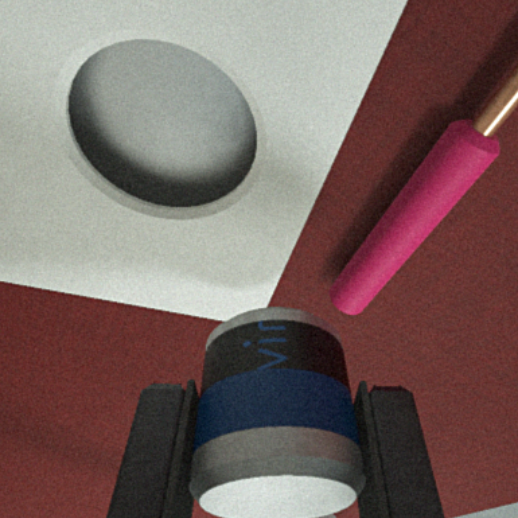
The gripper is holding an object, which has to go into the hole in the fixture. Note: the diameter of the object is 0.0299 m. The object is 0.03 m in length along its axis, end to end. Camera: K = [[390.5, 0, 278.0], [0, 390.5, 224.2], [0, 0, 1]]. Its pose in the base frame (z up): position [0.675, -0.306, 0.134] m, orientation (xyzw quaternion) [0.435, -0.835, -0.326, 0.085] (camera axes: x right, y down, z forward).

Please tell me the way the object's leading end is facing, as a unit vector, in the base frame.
[0.14, 0.11, -0.98]

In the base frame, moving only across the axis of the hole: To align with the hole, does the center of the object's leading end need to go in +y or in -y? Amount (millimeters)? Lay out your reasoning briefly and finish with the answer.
Move right ≈ -30.8 mm, along [-0.76, -0.63, -0.14]
Move away from the camera ≈ -30.8 mm, along [-0.64, 0.77, -0.01]
y: -30.8 × -0.63 + -30.8 × 0.77 = -4.3 mm
=> 4.3 mm -y

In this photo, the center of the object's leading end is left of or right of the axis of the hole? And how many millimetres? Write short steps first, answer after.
Leading end at (274, 342), hole at (163, 140)
Gap along the axis ≈ 24.7 mm
Pushed straight in, it lands at (275, 262)
Its miss has a component of 129.0 px right
Scale that way ≈ 4.19 px/mm
Offset = 129.0 / 4.19 = 30.8 mm
=> 30.8 mm right

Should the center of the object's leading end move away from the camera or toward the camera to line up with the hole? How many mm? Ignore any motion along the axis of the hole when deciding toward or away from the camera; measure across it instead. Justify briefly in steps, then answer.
Leading end at (274, 342), hole at (163, 140)
Gap along the axis ≈ 24.7 mm
Pushed straight in, it lands at (275, 262)
Its miss has a component of 98.7 px away from the camera
Scale that way ≈ 3.2 px/mm
Offset = 98.7 / 3.2 = 30.8 mm
=> 30.8 mm toward

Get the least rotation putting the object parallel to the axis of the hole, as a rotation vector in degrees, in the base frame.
[-2, 1, 0]

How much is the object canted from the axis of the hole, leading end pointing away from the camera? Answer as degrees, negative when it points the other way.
1

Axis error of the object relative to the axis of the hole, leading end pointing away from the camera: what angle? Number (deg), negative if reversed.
1

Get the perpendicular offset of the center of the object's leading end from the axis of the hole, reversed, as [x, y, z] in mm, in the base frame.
[43.1, -4.3, 4.7]

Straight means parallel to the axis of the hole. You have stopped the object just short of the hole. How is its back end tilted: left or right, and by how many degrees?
Right, 2°

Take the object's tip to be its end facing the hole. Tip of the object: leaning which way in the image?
Left
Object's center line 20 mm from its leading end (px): (276, 437)
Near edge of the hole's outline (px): (165, 43)
